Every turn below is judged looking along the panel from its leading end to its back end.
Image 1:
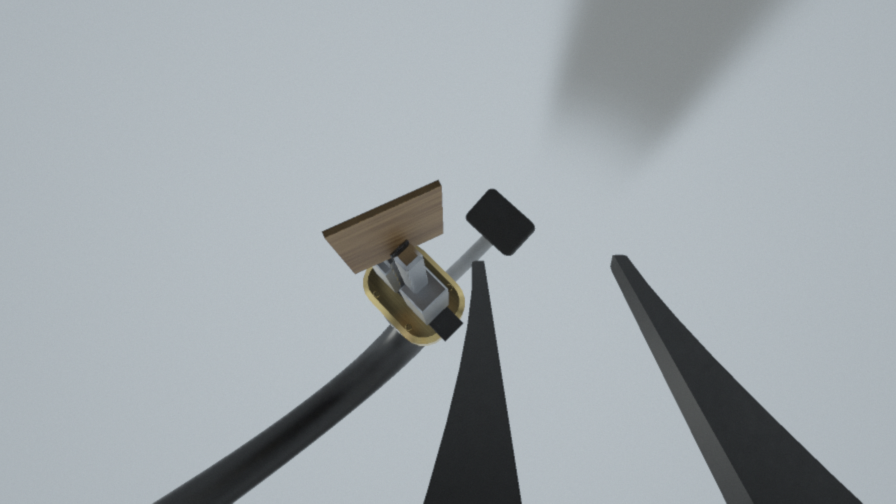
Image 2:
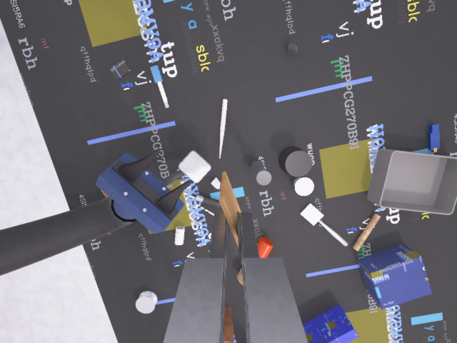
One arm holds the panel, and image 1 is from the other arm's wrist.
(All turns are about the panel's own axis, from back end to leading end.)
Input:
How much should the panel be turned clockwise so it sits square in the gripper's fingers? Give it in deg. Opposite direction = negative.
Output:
-19
